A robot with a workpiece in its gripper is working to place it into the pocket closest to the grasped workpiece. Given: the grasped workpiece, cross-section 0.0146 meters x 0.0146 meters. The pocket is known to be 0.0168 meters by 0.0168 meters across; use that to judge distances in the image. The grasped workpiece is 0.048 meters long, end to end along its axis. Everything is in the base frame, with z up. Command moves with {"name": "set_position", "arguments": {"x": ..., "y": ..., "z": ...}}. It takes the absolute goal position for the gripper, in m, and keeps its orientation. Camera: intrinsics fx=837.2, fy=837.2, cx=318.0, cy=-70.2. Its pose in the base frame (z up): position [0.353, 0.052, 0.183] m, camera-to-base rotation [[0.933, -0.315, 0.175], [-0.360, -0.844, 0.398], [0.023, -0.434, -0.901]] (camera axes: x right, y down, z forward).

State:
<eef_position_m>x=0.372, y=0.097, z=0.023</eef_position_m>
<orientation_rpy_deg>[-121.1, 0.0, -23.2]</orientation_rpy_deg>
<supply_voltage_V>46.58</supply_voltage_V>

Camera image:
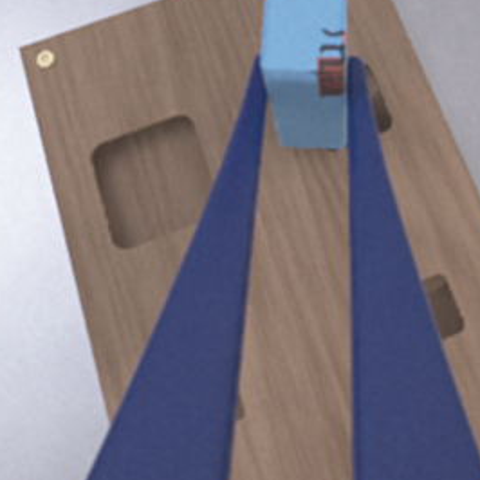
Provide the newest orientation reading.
[-121.1, 0.0, -23.2]
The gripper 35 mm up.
{"name": "set_position", "arguments": {"x": 0.372, "y": 0.097, "z": 0.058}}
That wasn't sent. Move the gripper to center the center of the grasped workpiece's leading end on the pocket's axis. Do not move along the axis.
{"name": "set_position", "arguments": {"x": 0.380, "y": 0.097, "z": 0.023}}
